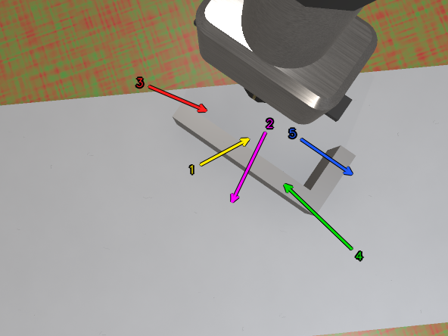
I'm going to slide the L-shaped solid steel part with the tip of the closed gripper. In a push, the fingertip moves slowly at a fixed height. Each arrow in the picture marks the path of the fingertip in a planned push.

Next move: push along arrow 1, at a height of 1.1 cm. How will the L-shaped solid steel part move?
It slides, and turns clockwise by about 25° (seen from above).
